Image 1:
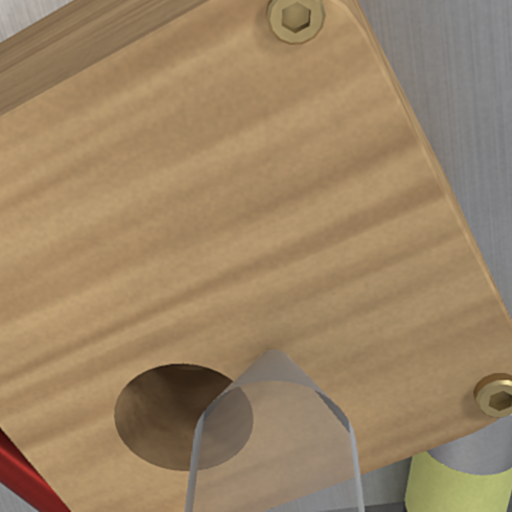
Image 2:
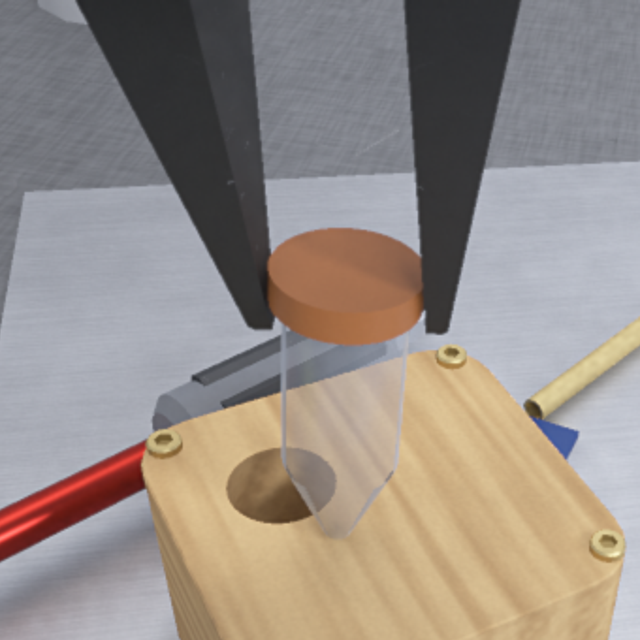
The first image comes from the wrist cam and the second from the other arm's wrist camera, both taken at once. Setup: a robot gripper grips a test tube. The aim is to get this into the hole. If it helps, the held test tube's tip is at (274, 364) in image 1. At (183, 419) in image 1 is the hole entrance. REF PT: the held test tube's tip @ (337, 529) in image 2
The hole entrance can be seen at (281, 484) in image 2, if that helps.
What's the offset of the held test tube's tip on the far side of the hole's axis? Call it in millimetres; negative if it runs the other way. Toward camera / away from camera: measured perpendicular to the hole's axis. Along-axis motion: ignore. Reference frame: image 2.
-13.5
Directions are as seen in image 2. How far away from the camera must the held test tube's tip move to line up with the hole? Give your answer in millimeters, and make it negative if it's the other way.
13.5
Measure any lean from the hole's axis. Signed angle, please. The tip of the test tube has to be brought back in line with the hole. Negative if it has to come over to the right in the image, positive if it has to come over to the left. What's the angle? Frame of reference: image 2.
-4°
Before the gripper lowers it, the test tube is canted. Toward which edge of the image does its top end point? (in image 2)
Right
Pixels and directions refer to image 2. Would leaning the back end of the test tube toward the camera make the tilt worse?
No
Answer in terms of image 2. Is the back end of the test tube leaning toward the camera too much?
No
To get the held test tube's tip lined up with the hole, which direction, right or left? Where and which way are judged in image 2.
Left
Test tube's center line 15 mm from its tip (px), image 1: (274, 441)
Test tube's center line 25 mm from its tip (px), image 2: (342, 412)
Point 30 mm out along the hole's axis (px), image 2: (267, 348)
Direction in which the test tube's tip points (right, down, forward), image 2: [-0.13, 0.76, 0.64]
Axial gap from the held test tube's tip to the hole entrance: 1.8 mm
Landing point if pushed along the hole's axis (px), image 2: (337, 536)
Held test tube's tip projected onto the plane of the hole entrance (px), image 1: (274, 356)
